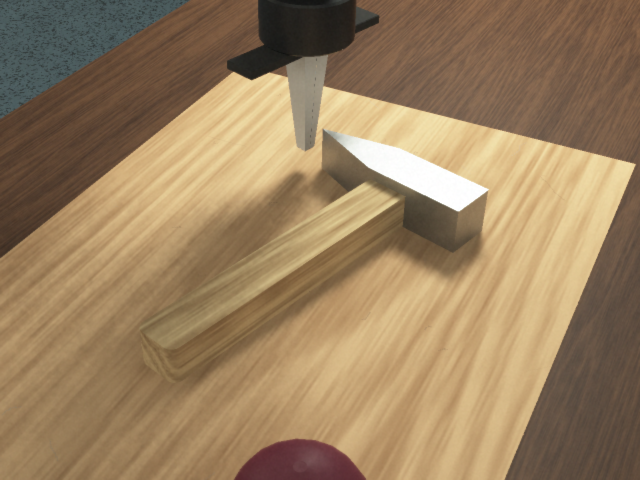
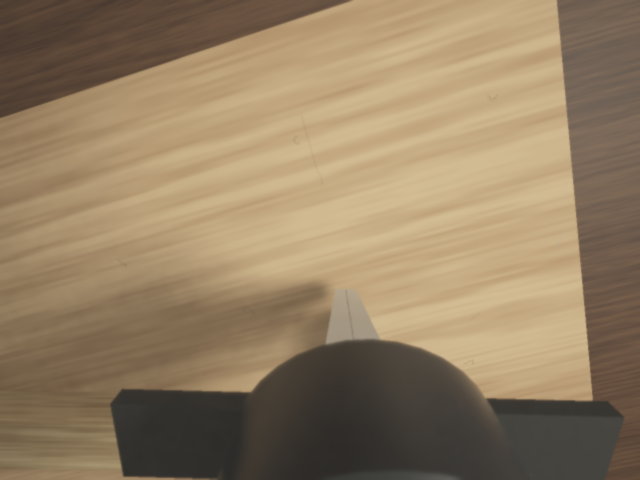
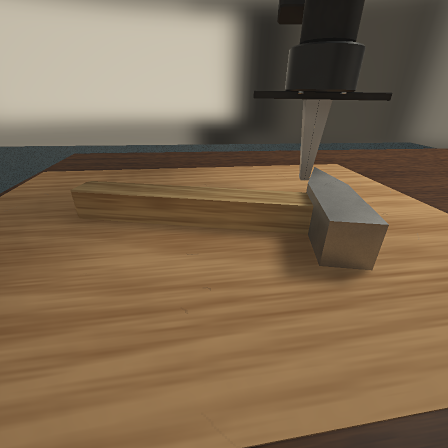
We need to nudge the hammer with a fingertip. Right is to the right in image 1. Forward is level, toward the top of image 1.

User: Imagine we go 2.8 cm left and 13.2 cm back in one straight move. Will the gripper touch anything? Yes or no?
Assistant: Yes
